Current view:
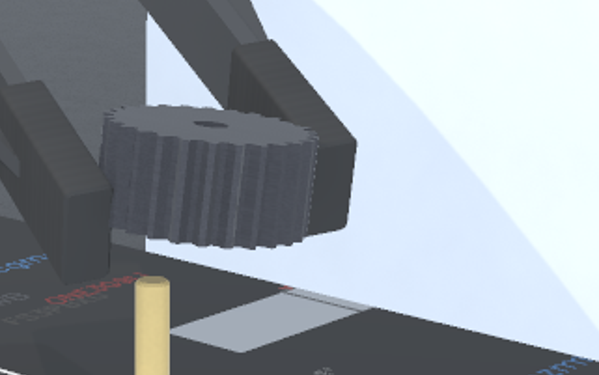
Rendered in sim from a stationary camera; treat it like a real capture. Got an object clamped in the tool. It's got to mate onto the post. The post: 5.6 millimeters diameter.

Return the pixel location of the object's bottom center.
[199, 223]
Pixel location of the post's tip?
[152, 279]
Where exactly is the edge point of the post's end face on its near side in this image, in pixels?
[152, 283]
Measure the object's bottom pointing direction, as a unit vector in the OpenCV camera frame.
[-0.09, 0.96, 0.25]
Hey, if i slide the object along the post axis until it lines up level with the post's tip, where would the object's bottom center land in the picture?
[199, 273]
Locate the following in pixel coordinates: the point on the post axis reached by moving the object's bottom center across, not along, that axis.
[153, 229]
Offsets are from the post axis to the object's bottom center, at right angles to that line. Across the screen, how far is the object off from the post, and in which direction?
7.4 mm to the right
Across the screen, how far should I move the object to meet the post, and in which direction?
7.4 mm to the left
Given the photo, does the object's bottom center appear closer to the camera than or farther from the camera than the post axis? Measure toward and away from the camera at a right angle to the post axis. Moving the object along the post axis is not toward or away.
Farther
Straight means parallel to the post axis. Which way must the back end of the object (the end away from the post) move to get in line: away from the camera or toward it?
Toward it
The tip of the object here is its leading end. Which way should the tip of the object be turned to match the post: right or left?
Right
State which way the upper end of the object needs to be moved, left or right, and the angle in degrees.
Left, 6 degrees
